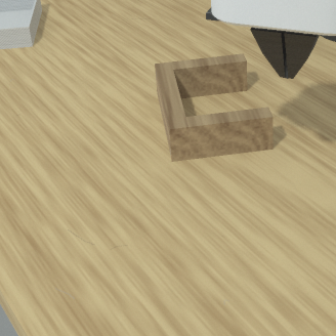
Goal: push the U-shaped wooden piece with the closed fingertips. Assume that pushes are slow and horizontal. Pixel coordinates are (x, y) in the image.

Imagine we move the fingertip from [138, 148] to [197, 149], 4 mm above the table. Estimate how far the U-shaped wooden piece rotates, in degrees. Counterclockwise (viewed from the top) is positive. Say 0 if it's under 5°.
26
